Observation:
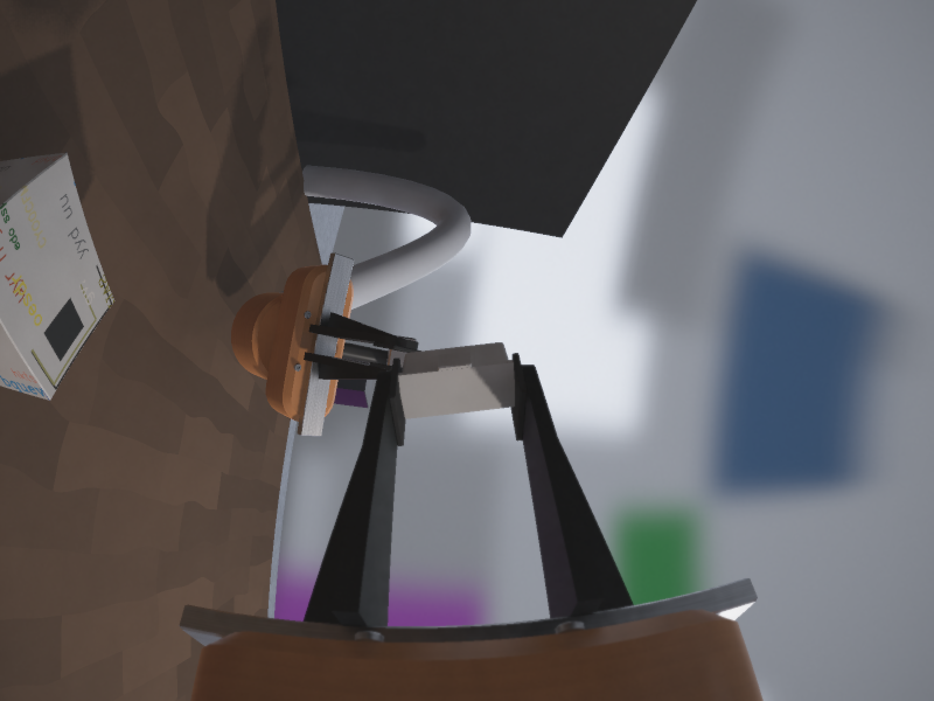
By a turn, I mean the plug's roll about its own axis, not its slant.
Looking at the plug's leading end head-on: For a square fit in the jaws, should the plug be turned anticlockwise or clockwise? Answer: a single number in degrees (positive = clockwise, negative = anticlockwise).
-4

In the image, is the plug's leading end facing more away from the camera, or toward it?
away

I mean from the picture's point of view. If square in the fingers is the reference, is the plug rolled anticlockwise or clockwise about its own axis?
anticlockwise

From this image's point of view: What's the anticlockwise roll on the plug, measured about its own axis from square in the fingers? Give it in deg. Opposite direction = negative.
4
